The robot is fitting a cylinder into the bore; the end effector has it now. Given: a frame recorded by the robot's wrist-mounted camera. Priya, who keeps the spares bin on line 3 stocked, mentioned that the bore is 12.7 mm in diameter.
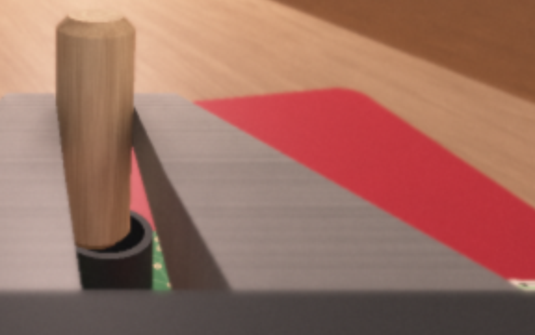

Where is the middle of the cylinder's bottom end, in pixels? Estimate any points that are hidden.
[91, 235]

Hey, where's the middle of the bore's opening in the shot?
[106, 230]

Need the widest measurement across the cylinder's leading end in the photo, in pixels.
51 px

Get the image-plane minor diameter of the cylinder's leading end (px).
28 px

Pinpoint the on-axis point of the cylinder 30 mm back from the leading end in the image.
[95, 54]

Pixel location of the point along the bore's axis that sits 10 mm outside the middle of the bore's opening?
[106, 176]

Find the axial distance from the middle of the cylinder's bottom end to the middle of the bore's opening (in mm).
3.2 mm

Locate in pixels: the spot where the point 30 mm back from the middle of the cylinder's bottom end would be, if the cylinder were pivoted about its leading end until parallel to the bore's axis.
[88, 57]

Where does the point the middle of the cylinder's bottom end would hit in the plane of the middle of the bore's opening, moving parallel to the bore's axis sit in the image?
[92, 253]

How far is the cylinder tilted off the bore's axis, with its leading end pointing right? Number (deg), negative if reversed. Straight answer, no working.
-2

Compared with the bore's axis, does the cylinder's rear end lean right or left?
right

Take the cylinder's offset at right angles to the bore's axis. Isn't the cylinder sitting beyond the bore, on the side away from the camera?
No

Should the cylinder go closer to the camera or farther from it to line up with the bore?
Farther

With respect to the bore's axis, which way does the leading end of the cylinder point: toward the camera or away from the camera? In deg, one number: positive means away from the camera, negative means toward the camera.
-3

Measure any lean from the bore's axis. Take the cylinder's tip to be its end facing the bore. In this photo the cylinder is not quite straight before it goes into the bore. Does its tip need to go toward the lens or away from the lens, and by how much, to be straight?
Away from the lens, 3°

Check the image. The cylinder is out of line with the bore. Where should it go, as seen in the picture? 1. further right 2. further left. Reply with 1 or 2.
1

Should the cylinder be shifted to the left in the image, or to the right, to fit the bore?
It should be shifted to the right.
